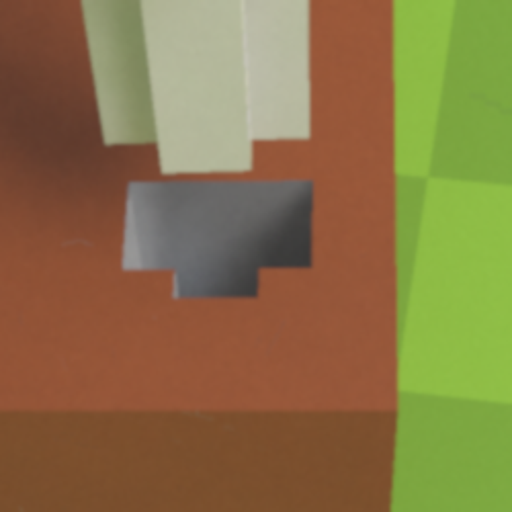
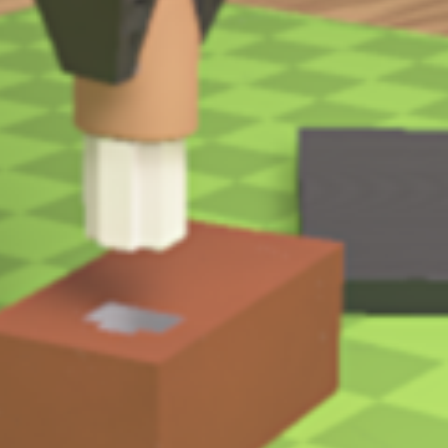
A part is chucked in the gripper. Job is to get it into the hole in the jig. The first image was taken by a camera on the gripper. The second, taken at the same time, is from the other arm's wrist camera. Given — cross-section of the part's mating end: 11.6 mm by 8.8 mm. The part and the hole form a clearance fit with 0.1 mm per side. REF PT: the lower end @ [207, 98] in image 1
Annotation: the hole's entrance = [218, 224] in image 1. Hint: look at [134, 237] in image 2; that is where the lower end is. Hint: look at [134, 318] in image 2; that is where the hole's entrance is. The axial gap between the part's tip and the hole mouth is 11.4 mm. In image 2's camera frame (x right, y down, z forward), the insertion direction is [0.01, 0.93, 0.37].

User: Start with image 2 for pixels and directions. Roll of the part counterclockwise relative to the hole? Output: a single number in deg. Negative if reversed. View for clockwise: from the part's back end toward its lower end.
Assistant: 2
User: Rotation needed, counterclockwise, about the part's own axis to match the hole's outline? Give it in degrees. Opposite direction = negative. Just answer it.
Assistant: -2
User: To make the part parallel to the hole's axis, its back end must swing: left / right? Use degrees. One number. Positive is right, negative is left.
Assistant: 0
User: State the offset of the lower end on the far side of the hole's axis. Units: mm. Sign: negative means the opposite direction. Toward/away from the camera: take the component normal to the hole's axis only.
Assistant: 0
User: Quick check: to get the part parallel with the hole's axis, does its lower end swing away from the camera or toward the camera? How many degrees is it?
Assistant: 0°
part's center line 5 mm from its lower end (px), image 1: [202, 35]
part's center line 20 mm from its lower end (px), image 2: [135, 92]
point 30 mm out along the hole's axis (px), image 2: [135, 102]
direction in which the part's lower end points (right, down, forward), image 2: [0.01, 0.93, 0.37]
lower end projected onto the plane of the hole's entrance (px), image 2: [134, 318]
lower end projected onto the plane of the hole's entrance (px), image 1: [218, 224]
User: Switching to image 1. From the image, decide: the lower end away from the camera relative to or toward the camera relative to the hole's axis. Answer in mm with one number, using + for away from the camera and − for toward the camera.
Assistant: 0
